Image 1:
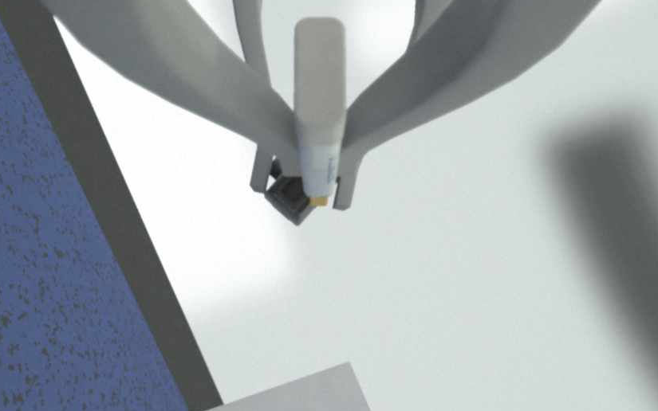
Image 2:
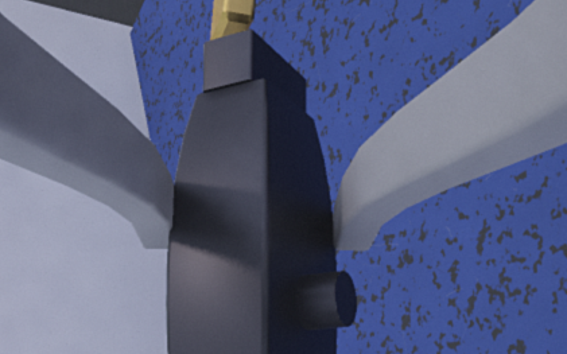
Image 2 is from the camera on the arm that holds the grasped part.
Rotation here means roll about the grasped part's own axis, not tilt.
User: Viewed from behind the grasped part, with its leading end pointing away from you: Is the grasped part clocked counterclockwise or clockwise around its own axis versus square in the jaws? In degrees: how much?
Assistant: 29° counterclockwise
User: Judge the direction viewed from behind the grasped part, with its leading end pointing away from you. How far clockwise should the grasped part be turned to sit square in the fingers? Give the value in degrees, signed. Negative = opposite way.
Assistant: 29
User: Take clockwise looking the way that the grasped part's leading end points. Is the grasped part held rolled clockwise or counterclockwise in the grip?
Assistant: counterclockwise
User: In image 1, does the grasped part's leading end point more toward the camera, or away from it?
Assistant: toward
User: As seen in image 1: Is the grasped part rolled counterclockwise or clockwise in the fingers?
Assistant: clockwise
